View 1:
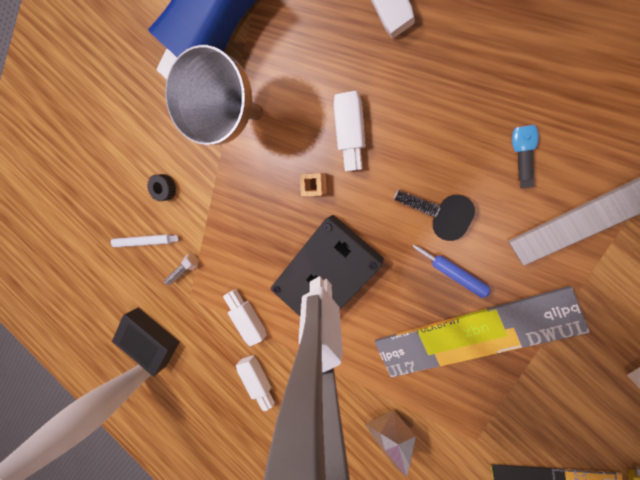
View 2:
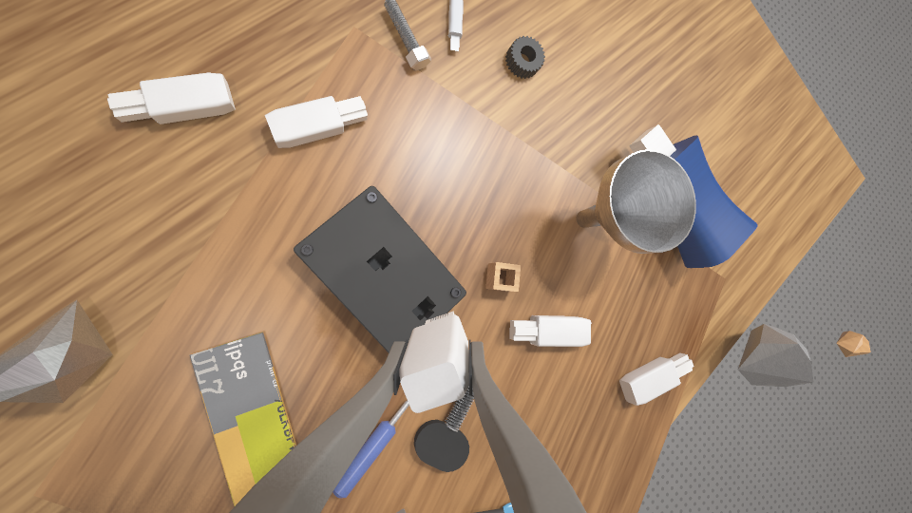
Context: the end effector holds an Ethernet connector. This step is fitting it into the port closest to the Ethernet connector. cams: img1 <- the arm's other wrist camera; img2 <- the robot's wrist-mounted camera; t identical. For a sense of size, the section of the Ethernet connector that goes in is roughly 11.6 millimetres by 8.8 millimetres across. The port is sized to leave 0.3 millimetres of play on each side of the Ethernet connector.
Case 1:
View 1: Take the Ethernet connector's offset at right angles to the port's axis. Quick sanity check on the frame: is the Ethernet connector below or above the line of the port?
Below

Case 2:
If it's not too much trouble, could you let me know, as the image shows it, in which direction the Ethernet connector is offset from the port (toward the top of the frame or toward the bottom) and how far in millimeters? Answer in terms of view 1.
Toward the bottom of the frame, 4 mm

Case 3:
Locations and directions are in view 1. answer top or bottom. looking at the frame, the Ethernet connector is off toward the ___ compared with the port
bottom

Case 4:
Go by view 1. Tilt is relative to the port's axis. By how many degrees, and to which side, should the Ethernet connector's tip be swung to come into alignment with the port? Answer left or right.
17 degrees, right

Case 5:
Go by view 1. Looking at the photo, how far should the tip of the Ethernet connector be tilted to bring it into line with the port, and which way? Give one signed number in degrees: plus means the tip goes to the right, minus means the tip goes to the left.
17°

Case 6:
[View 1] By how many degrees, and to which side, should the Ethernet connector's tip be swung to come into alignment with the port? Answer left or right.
17 degrees, right

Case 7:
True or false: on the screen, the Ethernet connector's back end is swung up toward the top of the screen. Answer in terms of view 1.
False

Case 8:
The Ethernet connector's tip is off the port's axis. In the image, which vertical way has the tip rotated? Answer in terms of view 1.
Up

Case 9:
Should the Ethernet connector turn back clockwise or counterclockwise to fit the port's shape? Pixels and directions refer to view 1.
counterclockwise

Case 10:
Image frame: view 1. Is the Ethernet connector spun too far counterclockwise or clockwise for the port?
Clockwise

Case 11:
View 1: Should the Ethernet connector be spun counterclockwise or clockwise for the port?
Counterclockwise

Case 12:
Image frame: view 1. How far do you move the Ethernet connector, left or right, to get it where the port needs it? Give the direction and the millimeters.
3 mm left

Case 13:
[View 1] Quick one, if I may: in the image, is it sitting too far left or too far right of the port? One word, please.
right
